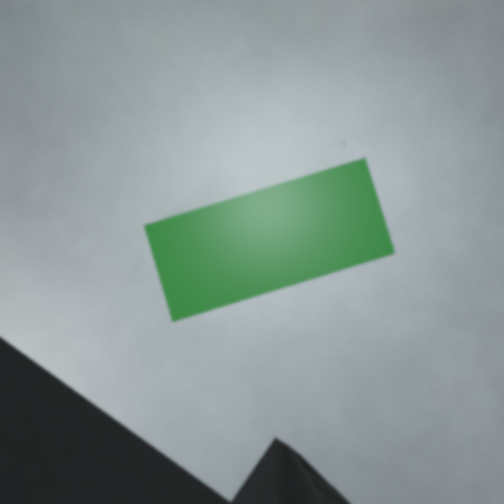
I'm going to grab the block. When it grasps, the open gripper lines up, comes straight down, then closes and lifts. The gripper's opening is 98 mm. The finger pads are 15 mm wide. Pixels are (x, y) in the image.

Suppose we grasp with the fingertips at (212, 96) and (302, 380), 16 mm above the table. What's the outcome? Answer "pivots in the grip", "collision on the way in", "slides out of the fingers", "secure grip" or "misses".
secure grip
